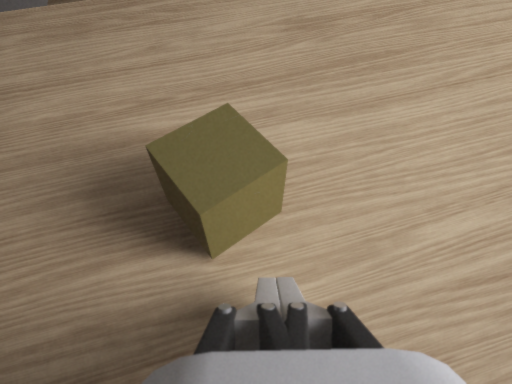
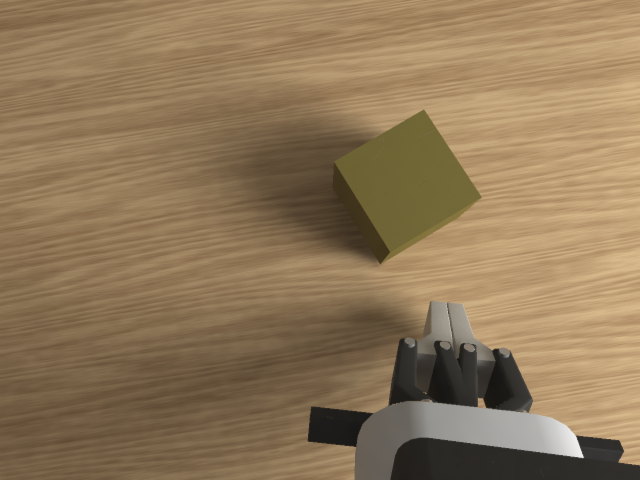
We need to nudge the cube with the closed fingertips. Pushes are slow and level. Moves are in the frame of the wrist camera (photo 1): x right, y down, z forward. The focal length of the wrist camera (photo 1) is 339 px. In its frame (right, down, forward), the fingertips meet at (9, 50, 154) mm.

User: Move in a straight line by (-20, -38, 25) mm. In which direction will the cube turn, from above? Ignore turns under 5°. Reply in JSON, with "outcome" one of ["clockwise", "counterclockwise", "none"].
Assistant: {"outcome": "none"}

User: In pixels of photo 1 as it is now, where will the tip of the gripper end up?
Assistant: (234, 214)

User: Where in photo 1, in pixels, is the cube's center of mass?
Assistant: (220, 181)

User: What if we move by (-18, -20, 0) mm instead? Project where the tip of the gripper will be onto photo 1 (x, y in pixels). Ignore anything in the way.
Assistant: (237, 257)
